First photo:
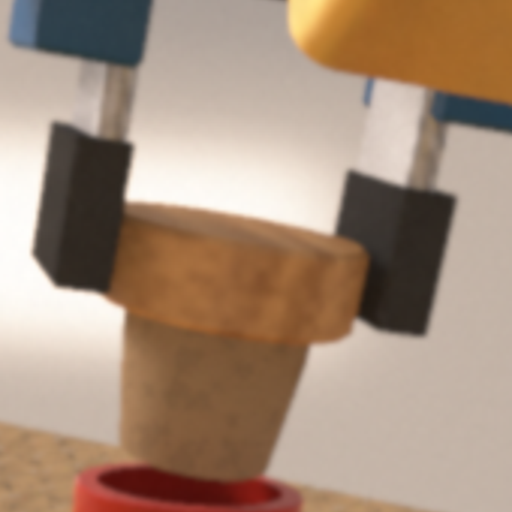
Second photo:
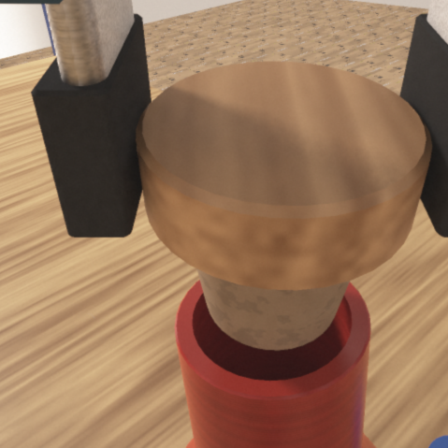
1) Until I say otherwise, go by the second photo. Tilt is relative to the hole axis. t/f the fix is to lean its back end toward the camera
false
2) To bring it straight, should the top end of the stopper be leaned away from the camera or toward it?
Lean it 7 degrees away from the camera.
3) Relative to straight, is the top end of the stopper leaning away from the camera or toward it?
It leans 7 degrees toward the camera.
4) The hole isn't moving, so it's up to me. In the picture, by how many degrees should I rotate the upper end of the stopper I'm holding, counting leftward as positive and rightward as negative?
4°
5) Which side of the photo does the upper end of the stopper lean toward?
The right.
